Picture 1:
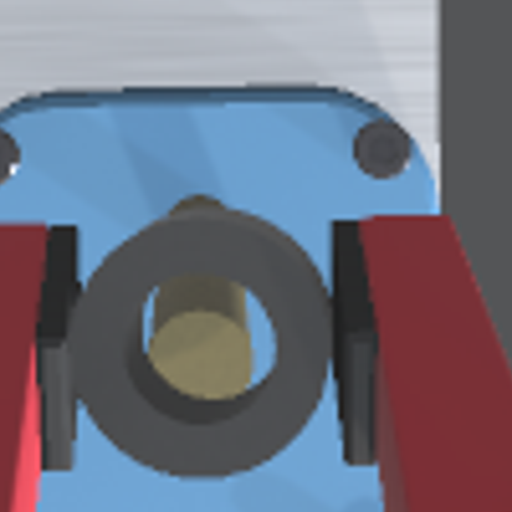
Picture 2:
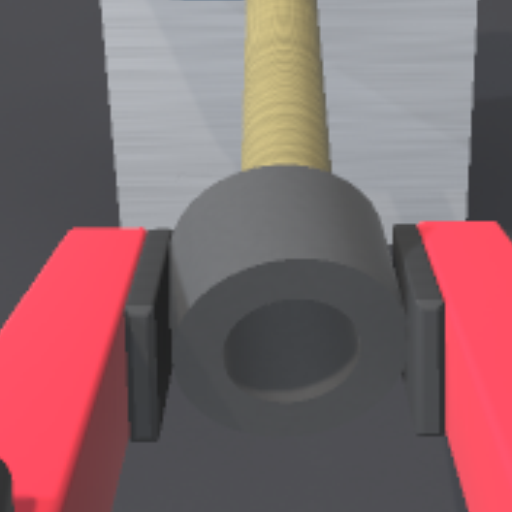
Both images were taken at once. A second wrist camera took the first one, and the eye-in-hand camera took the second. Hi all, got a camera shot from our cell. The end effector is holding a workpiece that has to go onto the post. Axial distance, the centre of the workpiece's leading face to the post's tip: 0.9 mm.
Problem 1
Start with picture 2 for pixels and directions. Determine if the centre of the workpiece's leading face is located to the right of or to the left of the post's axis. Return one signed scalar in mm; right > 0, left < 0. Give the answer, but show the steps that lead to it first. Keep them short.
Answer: Leading end at (277, 250), post at (287, 214)
Gap along the axis ≈ 0.9 mm
Pushed straight on, it lands at (276, 242)
Its miss has a component of 11.4 px left
Scale that way ≈ 13.32 px/mm
Offset = 11.4 / 13.32 = 0.9 mm
Answer: -0.9
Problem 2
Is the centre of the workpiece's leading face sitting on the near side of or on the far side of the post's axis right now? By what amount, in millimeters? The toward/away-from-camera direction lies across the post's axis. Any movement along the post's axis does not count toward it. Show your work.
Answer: Leading end at (277, 250), post at (287, 214)
Gap along the axis ≈ 0.9 mm
Pushed straight on, it lands at (276, 242)
Its miss has a component of 27.8 px to the far side
Scale that way ≈ 11.0 px/mm
Offset = 27.8 / 11.0 = 2.5 mm
Answer: Far side, 2.5 mm
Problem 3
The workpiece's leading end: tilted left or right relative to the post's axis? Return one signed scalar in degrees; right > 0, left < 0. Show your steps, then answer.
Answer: Leading end at (277, 250)
10 mm back along its center line: (290, 345)
If it were straight, that would be at (278, 338)
The difference has a component of 12.2 px right
At about 14.7 px/mm, that's 12.2 / 14.7 = 0.8 mm
Its rear end leans asin(0.8 / 10) = 5° that way, so its leading end points left
Answer: -5
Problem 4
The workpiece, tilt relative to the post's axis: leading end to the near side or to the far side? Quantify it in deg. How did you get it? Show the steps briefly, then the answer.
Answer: If it were straight, the workpiece would be seen about 36° from end-on
It's seen about 40° from end-on
Its rear end leans 40 - 36 = 4° to the far side, so its leading end points to the near side
Answer: Near side, 4°
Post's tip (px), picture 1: (200, 363)
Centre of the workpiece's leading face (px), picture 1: (212, 328)
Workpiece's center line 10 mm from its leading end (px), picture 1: (200, 347)
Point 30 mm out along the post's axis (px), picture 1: (201, 471)
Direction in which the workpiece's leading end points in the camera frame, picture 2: [-0.08, -0.49, 0.87]
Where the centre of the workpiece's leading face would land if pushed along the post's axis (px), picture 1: (212, 325)
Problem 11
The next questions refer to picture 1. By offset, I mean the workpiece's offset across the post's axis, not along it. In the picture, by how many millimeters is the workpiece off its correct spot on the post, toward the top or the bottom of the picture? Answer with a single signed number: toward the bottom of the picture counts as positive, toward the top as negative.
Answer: -2.5 mm
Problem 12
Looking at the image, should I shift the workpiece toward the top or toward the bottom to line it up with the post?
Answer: Shift it toward the bottom of the image.
